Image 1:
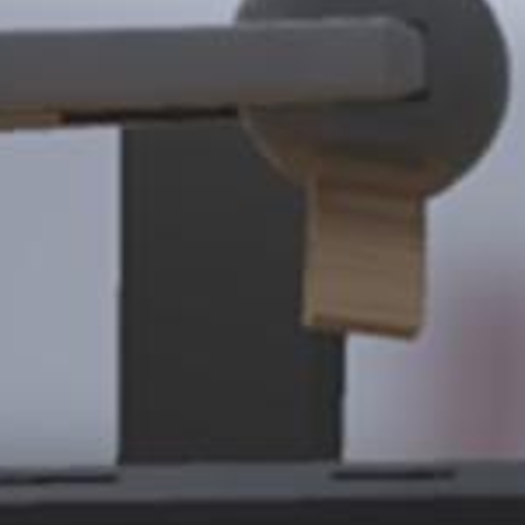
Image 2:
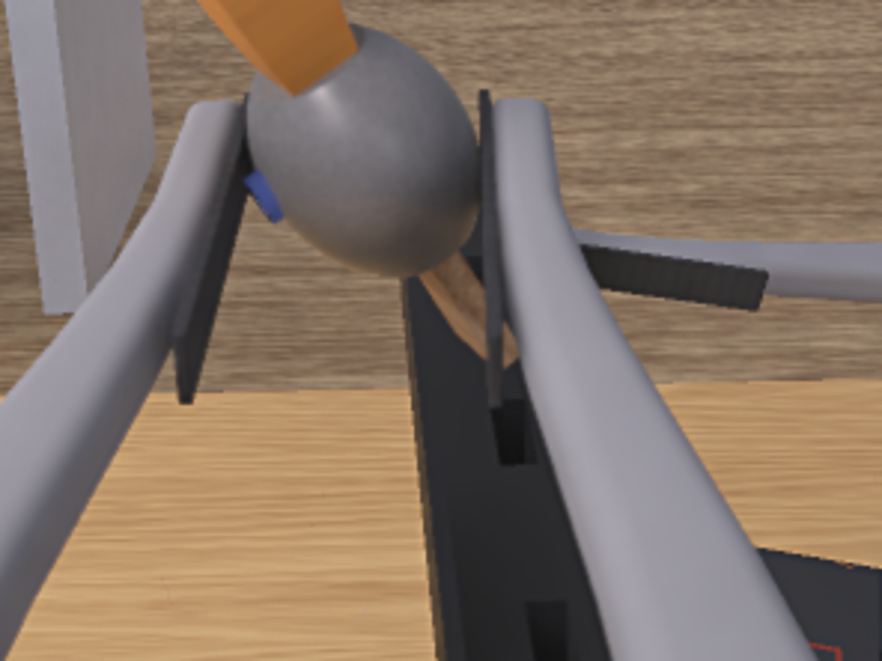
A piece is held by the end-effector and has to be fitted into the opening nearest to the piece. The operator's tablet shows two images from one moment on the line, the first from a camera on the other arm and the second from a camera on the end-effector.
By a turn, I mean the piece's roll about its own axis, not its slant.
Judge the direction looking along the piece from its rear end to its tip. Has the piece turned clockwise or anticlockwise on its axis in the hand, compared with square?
Anticlockwise

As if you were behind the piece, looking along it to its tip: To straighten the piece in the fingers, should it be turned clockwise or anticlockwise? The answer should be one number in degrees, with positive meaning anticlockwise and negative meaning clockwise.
-28

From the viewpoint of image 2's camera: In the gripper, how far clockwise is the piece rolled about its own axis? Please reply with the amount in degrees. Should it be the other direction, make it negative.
-28

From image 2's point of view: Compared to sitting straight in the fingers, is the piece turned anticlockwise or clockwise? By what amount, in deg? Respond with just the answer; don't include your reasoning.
Anticlockwise, 28 degrees
